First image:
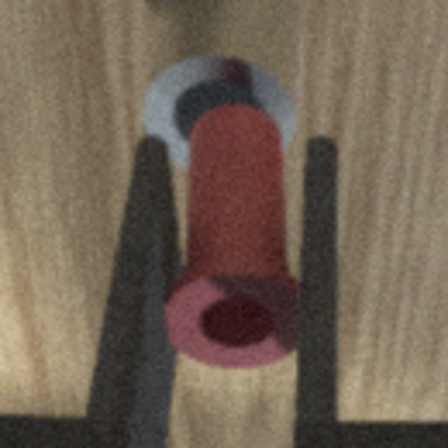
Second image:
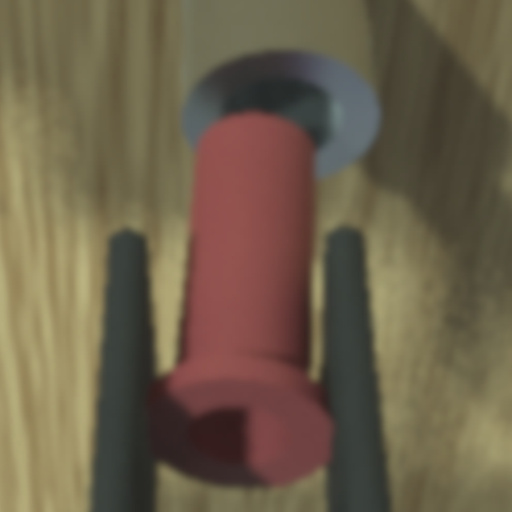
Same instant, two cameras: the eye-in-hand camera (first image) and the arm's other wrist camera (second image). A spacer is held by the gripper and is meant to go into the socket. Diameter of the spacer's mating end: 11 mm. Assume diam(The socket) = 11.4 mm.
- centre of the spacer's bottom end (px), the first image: (235, 141)
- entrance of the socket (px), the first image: (219, 117)
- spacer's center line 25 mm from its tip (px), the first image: (236, 300)
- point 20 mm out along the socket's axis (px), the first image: (204, 234)
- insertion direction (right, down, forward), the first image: [0.00, -0.62, 0.79]
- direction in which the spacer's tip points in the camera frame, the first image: [-0.07, -0.63, 0.78]
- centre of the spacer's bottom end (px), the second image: (256, 156)
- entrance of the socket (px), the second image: (280, 120)
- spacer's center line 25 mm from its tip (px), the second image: (240, 400)
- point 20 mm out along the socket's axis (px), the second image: (289, 301)
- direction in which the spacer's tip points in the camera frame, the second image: [0.07, -0.60, 0.80]
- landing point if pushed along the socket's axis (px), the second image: (255, 120)
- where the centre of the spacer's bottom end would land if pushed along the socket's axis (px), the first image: (238, 118)

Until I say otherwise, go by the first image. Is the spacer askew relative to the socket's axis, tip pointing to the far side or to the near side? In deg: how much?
0°

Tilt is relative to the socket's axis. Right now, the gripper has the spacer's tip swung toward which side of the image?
Left

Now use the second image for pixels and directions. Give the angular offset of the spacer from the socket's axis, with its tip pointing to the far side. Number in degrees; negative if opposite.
1
